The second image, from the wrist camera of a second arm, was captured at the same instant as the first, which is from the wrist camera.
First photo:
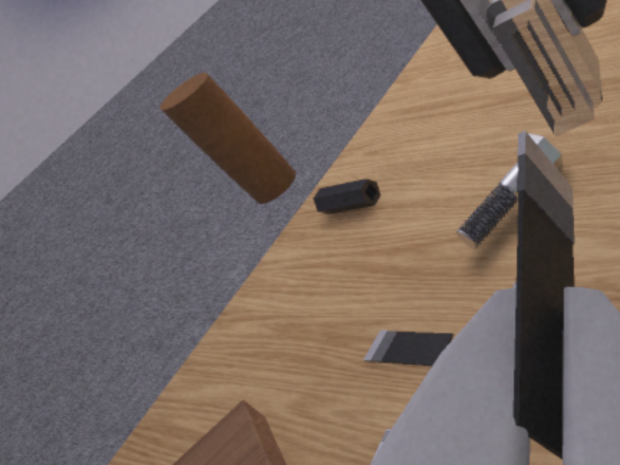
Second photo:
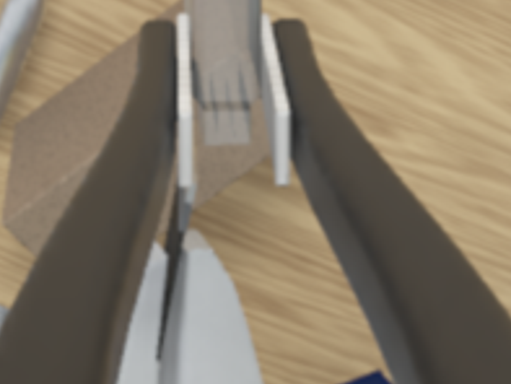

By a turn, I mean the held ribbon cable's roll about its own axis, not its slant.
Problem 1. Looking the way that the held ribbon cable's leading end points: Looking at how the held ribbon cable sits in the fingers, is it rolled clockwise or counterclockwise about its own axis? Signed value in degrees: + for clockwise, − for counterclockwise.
-27.2
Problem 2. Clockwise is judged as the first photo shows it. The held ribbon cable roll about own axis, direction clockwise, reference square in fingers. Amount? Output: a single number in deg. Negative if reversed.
-27.2
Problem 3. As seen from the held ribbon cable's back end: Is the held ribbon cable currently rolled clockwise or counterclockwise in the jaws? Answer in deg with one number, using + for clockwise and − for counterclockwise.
-27.2
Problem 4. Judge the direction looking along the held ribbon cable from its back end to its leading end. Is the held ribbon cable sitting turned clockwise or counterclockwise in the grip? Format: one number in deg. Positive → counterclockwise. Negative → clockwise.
27.2
